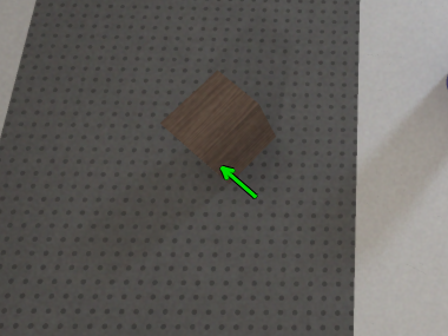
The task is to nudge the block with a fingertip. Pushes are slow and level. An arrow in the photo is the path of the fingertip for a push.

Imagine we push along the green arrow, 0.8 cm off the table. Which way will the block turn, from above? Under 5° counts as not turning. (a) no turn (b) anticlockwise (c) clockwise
c
